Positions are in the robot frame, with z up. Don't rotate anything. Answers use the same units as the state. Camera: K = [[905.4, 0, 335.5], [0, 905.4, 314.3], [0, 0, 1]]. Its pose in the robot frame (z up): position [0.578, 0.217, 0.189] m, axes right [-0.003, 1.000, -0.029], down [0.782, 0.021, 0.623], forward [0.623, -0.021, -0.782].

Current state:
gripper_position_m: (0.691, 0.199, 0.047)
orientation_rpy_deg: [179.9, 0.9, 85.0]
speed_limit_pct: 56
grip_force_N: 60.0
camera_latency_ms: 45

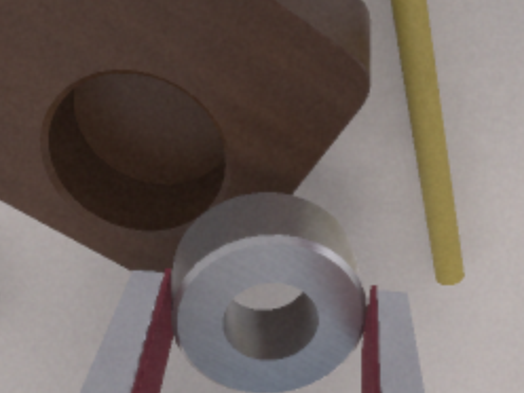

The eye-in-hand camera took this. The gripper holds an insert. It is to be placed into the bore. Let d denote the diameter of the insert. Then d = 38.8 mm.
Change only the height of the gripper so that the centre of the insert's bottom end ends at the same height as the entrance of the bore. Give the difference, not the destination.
(0.000, 0.000, -0.020)

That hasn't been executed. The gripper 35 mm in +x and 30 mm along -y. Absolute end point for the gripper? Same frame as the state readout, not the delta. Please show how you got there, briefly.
Now at (0.691, 0.199, 0.047)
Move by (0.035, -0.030, 0.000)
x: 0.691 + 0.035 = 0.726
y: 0.199 - 0.030 = 0.169
z: 0.047 + 0.000 = 0.047
Answer: (0.726, 0.169, 0.047)
